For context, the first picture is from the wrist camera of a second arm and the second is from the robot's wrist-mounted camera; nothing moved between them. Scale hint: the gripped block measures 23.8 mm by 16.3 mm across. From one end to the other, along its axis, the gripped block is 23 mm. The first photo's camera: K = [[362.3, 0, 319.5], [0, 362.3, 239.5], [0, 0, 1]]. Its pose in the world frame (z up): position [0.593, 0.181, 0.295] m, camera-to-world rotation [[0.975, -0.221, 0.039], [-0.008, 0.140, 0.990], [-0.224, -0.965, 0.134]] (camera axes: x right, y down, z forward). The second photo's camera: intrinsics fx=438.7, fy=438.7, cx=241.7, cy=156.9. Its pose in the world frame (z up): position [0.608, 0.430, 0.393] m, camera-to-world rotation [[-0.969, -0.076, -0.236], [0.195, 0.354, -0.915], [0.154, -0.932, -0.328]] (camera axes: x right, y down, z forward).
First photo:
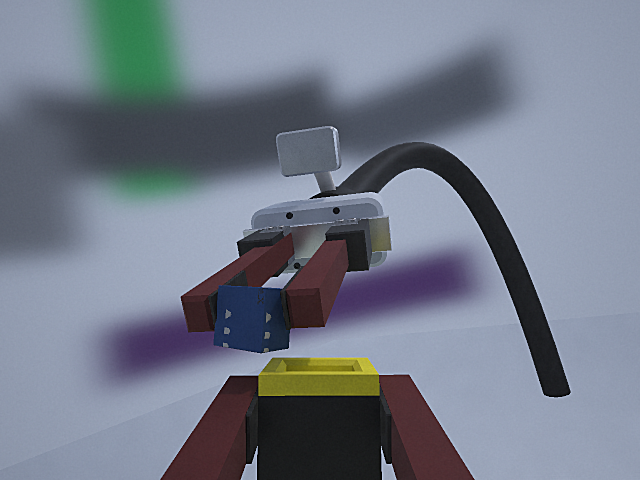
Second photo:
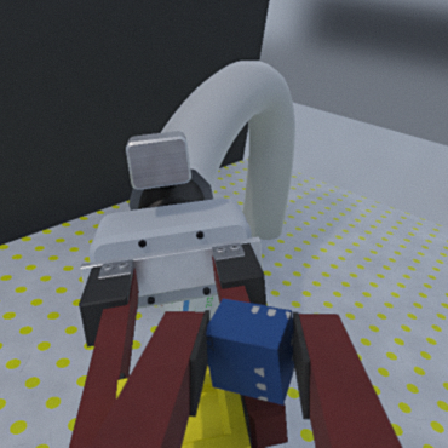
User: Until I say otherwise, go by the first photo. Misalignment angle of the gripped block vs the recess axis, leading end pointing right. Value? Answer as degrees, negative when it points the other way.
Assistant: -3

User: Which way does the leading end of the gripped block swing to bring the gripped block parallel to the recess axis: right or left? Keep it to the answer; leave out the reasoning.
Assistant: Right

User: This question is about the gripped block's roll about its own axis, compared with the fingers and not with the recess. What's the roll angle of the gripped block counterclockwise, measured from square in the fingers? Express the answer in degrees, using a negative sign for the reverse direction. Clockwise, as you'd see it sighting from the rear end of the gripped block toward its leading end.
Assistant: -19

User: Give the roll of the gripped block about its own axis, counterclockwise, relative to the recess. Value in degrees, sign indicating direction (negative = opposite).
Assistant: -31
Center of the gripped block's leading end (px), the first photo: [251, 347]
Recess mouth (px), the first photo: [319, 365]
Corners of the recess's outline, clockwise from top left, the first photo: [286, 360], [352, 360], [356, 370], [281, 370]
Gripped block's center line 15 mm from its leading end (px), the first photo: [254, 307]
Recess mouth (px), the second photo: [178, 410]
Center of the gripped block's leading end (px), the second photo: [255, 375]
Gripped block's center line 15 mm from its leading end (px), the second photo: [250, 340]
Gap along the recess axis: 7.0 mm
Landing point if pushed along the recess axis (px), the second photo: [256, 390]
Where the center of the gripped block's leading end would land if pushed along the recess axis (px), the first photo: [250, 366]
